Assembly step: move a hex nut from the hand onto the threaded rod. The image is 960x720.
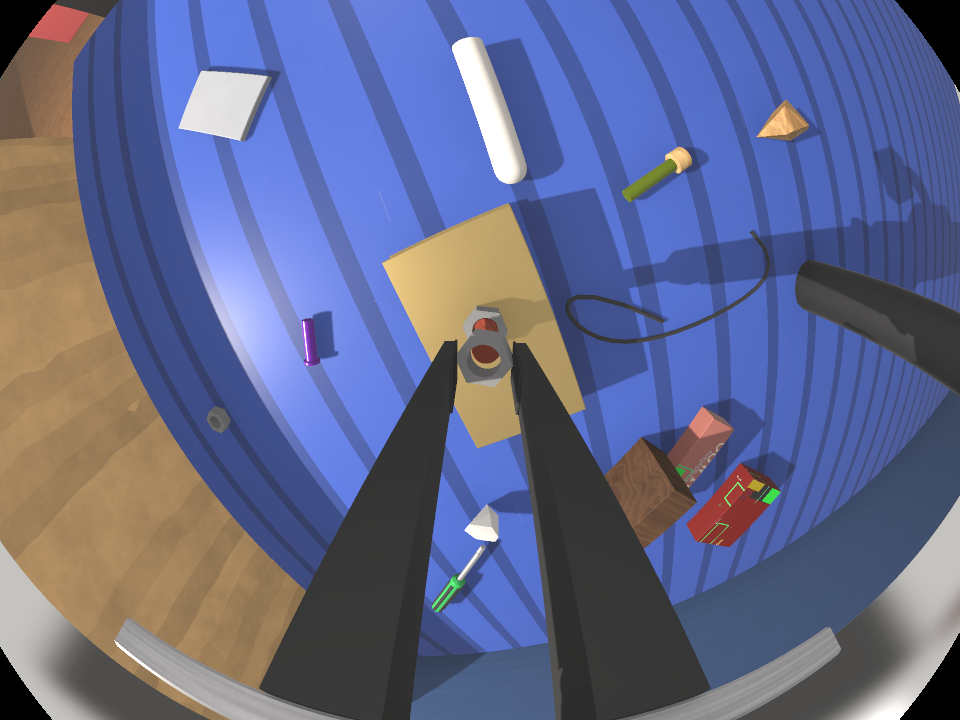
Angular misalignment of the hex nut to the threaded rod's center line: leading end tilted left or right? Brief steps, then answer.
Leading end at (486, 353)
10 mm back along its center line: (483, 361)
If it were straight, that would be at (487, 363)
The difference has a component of 3.6 px left
At about 2.67 px/mm, that's 3.6 / 2.67 = 1.3 mm
Its tail end leans asin(1.3 / 10) = 7° that way, so its leading end points right
=> right
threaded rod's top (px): (486, 351)
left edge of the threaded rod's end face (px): (472, 351)
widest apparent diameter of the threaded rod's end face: 28 px
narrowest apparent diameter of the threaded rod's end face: 26 px
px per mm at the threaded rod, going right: 2.4
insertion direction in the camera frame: [0.02, -0.38, 0.92]
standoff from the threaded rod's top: 2.8 mm
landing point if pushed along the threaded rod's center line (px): (486, 351)
